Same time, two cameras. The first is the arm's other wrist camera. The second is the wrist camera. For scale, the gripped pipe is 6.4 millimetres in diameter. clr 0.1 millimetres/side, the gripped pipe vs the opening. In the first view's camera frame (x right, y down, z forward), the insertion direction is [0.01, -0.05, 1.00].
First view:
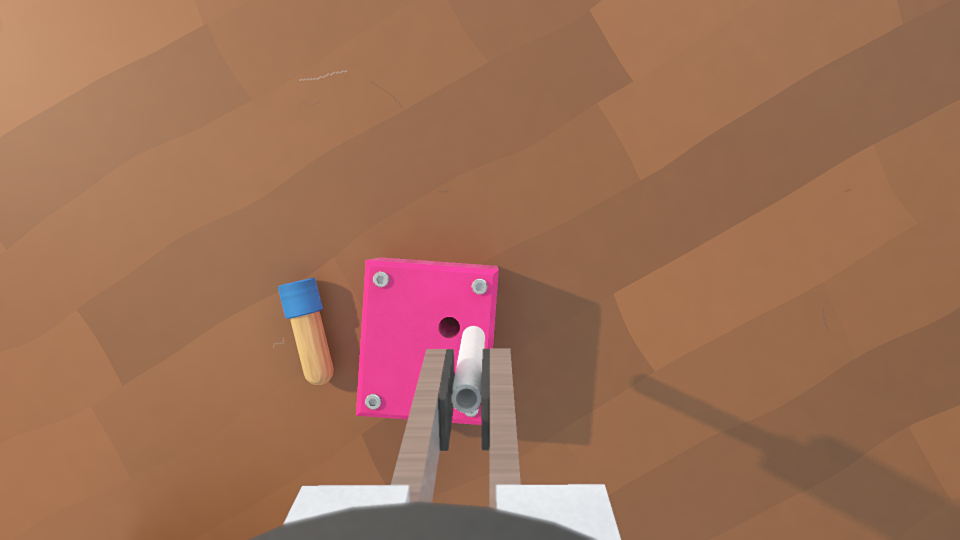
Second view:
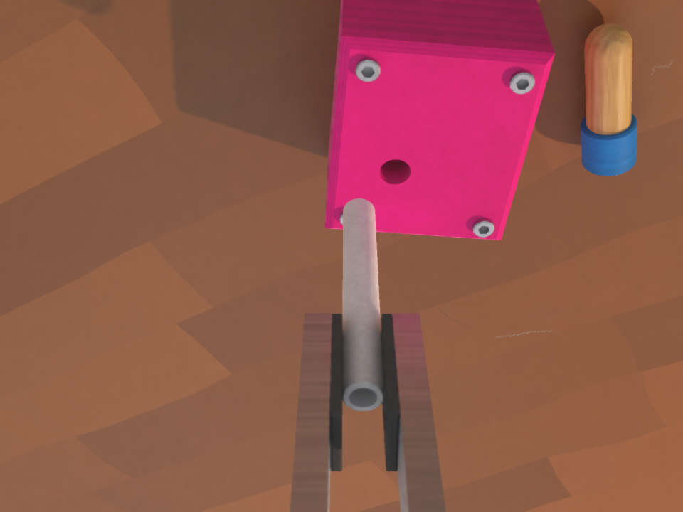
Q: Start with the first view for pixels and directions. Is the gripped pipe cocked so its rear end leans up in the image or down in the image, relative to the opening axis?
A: Down
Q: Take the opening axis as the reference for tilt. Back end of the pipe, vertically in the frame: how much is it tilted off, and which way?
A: 6°, down
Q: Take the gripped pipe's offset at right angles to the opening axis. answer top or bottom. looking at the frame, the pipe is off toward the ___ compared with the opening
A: bottom
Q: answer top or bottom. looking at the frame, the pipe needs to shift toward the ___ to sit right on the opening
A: top
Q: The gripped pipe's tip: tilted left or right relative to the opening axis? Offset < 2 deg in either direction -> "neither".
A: neither
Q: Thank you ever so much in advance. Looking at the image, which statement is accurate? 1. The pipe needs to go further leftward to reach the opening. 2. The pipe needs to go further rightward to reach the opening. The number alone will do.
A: 1
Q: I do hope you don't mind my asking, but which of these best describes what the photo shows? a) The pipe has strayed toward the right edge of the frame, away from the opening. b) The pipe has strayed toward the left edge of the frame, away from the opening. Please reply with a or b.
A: a
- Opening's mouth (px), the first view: (449, 327)
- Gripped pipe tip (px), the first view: (473, 337)
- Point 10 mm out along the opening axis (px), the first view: (447, 332)
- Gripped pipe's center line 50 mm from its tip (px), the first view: (466, 398)
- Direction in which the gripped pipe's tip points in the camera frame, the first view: [0.02, -0.15, 0.99]
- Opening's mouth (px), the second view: (395, 172)
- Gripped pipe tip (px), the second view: (358, 211)
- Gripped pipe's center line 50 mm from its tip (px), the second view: (363, 396)
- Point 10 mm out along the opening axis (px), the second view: (396, 201)
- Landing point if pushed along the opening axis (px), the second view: (358, 168)
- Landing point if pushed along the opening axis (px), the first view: (474, 329)
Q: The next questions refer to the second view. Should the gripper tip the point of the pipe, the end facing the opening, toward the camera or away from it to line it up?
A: Toward the camera
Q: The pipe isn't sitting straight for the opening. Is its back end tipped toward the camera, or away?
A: Toward
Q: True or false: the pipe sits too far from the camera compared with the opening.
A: False
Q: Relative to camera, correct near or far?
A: Far
